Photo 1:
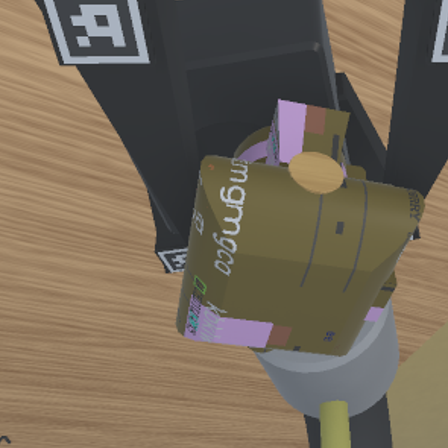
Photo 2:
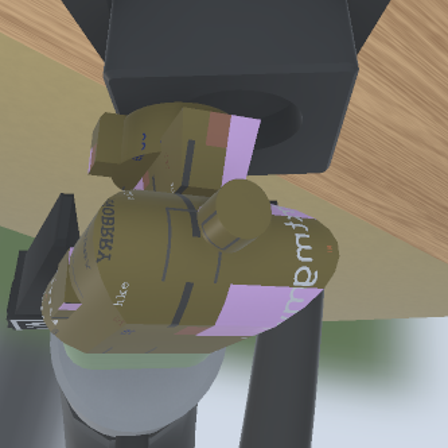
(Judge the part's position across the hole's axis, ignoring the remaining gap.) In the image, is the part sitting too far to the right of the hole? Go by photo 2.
No
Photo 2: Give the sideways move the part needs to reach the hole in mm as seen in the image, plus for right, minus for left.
+14.9 mm
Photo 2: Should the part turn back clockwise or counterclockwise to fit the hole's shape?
counterclockwise
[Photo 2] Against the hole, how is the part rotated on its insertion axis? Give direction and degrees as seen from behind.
Clockwise 24°
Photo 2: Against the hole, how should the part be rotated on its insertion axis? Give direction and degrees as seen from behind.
Anticlockwise 24°
